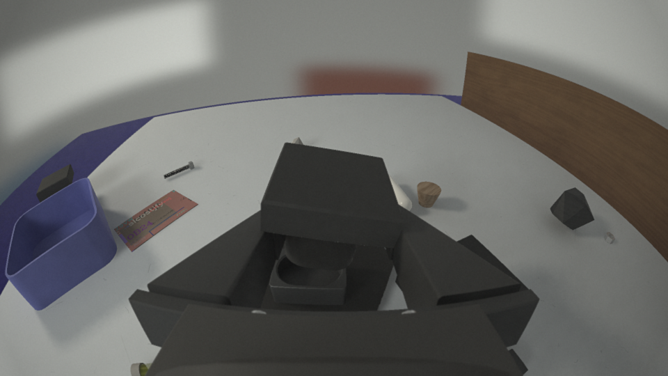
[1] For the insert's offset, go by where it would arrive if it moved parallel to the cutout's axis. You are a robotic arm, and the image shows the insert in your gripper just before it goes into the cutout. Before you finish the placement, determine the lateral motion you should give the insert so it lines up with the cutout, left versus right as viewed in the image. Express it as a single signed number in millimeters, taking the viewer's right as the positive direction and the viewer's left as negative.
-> -6.3 mm
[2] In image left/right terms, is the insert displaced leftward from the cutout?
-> No
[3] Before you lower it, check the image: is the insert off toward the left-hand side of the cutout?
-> No
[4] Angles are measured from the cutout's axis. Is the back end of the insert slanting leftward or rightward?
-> It slants rightward.
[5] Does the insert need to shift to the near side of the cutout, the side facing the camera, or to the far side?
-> far
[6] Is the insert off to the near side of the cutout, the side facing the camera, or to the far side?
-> near
